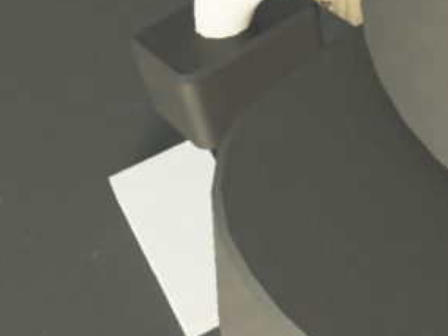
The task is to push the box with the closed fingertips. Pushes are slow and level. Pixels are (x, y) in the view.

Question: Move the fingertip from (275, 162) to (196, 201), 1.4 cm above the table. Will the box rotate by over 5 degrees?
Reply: Yes
